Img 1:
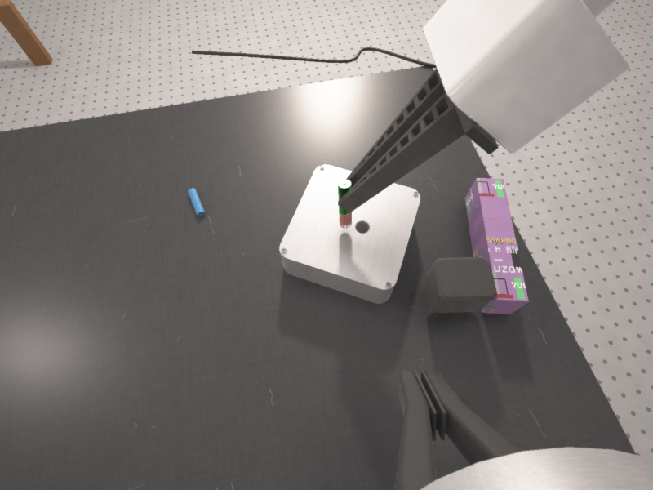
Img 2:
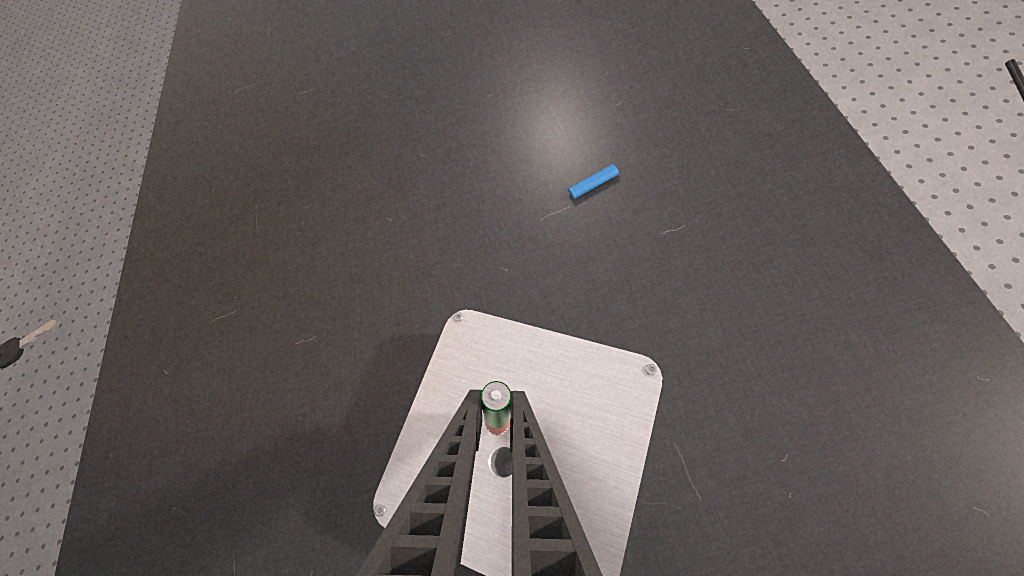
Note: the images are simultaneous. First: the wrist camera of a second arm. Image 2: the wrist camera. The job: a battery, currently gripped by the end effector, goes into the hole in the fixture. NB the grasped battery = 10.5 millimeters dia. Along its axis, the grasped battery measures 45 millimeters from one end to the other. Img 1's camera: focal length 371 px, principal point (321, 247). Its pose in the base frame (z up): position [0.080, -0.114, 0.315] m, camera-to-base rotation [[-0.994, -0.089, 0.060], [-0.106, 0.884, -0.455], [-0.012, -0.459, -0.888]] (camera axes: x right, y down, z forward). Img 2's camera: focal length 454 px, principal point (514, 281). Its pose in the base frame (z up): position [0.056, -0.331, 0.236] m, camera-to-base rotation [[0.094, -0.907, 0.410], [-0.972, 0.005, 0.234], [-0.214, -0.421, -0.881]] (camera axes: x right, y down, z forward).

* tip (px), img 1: (345, 224)
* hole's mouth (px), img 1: (362, 226)
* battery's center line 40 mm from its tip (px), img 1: (344, 187)
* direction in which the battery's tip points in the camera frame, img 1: [0.07, 0.66, 0.75]
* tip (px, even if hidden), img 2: (497, 422)
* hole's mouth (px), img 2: (503, 461)
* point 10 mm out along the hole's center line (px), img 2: (497, 460)
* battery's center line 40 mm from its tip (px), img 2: (496, 398)
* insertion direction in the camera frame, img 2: [0.21, 0.42, 0.88]
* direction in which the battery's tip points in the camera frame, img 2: [-0.02, 0.48, 0.88]
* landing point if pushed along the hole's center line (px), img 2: (501, 425)
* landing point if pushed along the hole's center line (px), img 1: (345, 228)

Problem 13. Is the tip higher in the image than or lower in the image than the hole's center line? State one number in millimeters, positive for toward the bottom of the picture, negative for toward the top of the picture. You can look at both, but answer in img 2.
-15.1

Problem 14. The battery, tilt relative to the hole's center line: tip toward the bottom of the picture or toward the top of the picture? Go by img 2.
down

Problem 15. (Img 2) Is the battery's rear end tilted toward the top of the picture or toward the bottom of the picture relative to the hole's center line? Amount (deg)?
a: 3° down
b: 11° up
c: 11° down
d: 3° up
d

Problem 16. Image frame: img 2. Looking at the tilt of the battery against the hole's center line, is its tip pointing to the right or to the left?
left

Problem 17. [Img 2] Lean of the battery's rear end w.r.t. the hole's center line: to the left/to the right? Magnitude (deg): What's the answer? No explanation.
right, 14°
